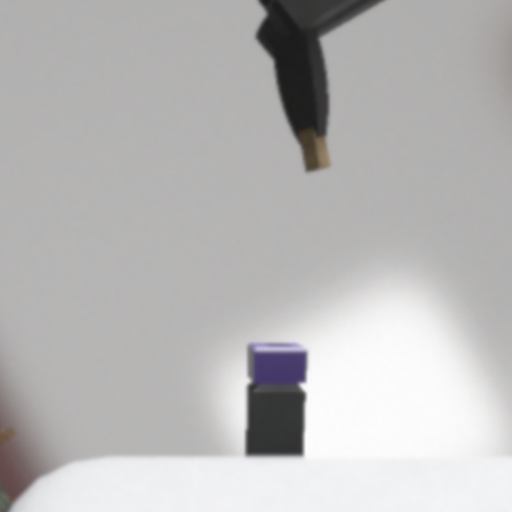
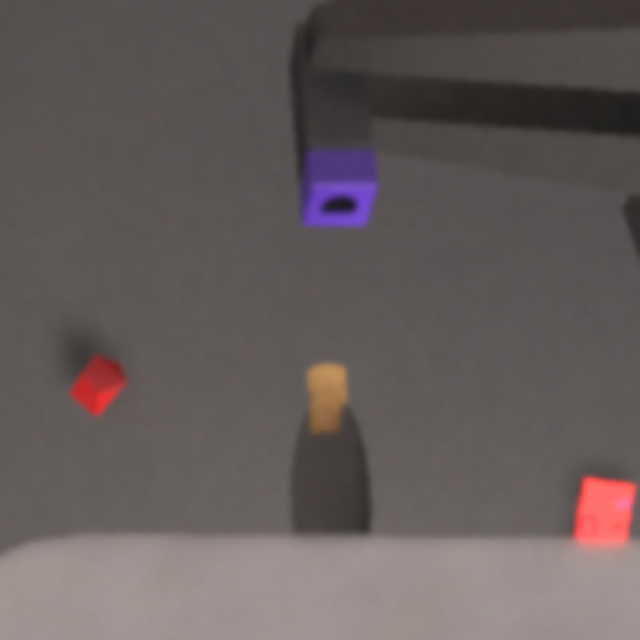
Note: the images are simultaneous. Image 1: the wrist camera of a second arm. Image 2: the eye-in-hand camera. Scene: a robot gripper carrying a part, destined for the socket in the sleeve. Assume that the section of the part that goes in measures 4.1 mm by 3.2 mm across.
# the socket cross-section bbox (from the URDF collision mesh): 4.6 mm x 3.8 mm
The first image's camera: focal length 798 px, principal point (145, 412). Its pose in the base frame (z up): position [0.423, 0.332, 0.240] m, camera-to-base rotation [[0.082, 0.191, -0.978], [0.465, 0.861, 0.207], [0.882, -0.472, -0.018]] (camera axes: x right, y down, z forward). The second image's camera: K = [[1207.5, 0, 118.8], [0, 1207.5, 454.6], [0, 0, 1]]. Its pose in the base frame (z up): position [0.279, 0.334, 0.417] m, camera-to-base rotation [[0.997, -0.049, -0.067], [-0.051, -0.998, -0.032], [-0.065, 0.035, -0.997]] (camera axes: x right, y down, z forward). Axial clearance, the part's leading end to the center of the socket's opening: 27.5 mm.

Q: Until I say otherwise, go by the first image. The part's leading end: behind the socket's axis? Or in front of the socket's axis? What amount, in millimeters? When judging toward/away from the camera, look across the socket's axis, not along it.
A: behind, 5.7 mm

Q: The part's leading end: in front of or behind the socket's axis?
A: behind

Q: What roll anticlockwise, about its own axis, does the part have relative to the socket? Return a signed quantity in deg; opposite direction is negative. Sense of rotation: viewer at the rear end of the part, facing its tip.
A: 32

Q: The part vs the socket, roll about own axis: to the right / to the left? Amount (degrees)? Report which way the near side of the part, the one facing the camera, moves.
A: right, 32°

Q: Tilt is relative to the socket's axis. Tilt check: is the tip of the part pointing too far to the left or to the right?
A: right
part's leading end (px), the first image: (318, 169)
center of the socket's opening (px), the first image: (276, 345)
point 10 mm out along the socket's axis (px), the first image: (278, 281)
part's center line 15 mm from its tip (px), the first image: (300, 72)
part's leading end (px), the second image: (326, 369)
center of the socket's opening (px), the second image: (339, 207)
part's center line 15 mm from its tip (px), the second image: (330, 500)
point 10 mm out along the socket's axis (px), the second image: (345, 272)
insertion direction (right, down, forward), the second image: [0.00, -0.90, 0.44]
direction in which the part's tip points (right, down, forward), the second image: [0.01, -0.97, 0.23]
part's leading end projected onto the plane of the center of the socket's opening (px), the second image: (309, 174)
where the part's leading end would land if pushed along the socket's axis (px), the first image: (311, 342)

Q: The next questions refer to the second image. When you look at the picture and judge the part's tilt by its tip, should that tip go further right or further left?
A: The tip should go further left.
